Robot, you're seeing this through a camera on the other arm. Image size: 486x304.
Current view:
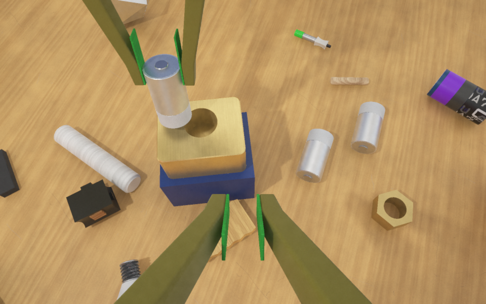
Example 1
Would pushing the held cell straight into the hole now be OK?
Not yet. Swing the held cell's back end 4° to the left and 10° toward the viewer, pivoting on its bottom. Shift the held cell 17 mm to the right and 8 mm toward the viewer. Then push it straight in.
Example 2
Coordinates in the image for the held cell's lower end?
[175, 116]
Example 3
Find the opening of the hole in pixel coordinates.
[200, 122]
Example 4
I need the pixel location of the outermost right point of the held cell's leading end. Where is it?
[191, 111]
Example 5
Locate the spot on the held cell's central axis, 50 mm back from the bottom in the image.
[161, 65]
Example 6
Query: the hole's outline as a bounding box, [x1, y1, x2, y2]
[183, 108, 217, 137]
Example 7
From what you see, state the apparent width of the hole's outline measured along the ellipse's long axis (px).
34 px
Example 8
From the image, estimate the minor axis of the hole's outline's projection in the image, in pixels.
29 px
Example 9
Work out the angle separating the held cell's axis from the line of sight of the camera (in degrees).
44°
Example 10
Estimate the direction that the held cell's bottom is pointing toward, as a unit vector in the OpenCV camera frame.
[0.02, 0.59, 0.81]
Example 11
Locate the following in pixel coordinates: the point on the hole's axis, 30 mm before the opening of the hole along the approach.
[194, 101]
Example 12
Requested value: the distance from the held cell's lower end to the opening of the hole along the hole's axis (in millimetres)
8 mm
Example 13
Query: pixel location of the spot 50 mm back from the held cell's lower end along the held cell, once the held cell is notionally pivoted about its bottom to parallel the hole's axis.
[159, 76]
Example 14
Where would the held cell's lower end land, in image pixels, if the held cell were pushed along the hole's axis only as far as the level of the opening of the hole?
[177, 121]
